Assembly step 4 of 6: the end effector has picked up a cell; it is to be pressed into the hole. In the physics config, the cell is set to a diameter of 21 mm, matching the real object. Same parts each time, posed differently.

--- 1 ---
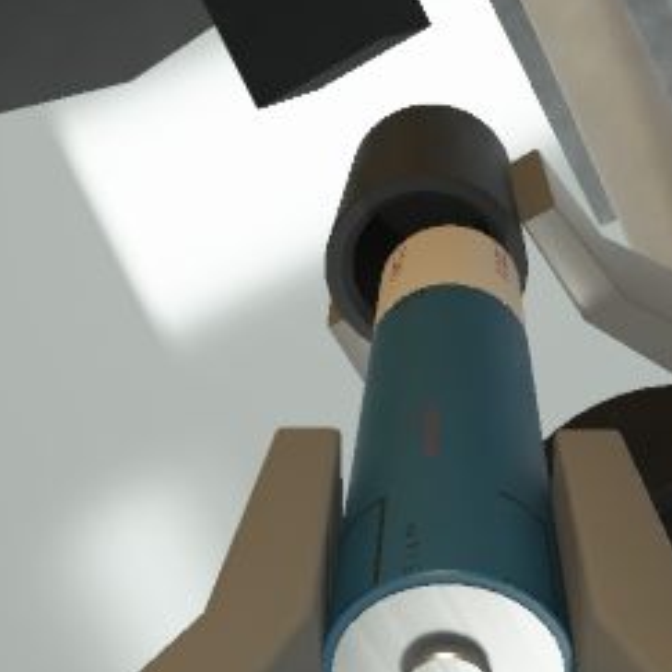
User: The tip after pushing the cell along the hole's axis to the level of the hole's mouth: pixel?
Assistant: [450, 270]
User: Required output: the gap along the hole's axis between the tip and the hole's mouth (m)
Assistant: 0.0063 m

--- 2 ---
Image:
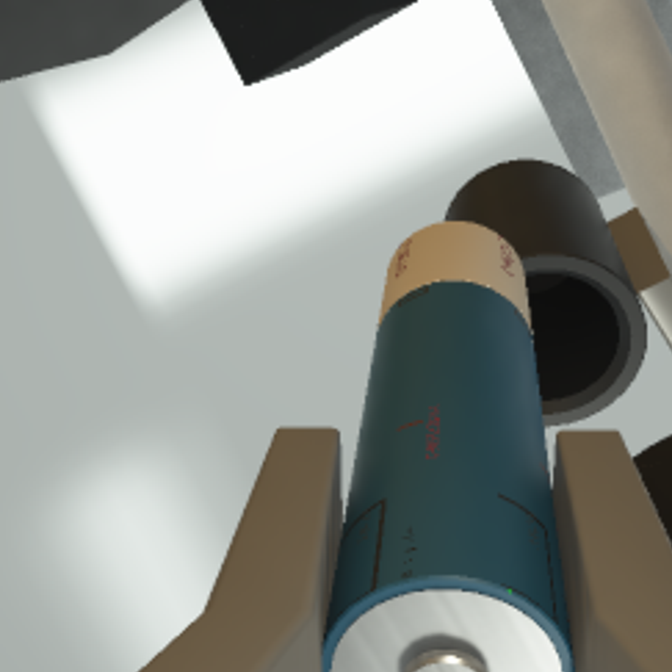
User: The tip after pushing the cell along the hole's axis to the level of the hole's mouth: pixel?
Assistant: [454, 273]
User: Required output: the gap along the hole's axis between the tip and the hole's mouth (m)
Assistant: 0.0033 m

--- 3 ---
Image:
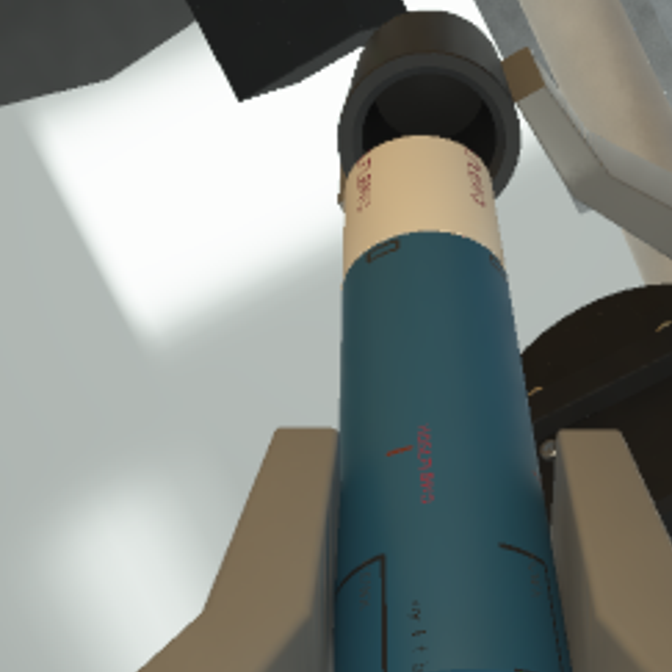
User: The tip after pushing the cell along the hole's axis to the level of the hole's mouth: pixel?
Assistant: [420, 129]
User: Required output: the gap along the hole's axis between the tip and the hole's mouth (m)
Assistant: 0.0311 m

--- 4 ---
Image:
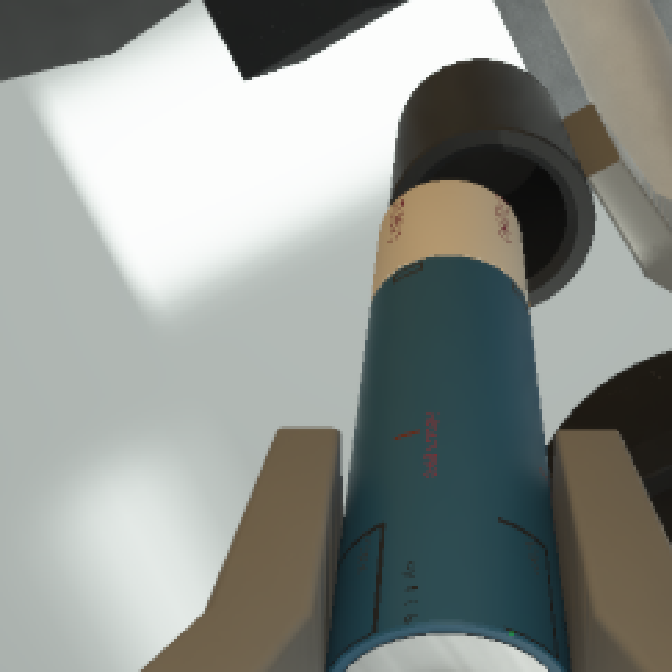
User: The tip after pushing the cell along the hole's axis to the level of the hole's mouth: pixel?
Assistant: [449, 221]
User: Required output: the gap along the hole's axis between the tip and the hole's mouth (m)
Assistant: 0.0068 m

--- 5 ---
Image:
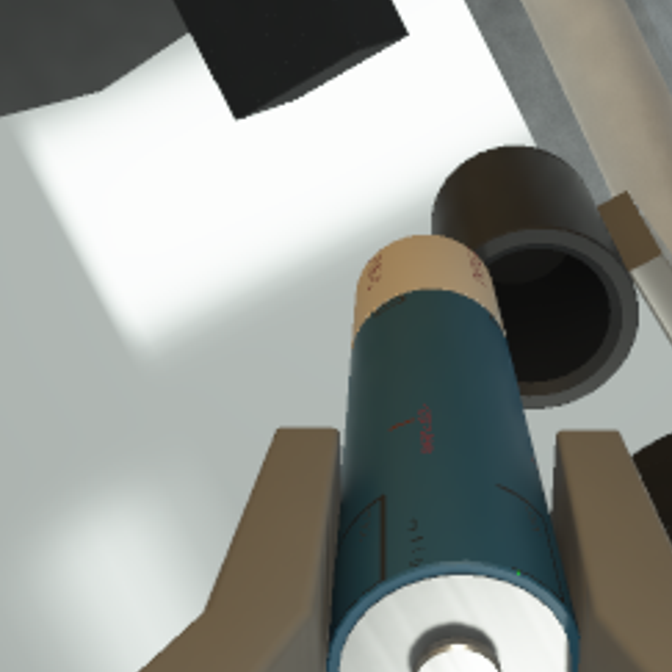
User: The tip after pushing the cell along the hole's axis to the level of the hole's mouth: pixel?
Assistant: [424, 291]
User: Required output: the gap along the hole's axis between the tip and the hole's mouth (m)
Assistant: 0.0022 m
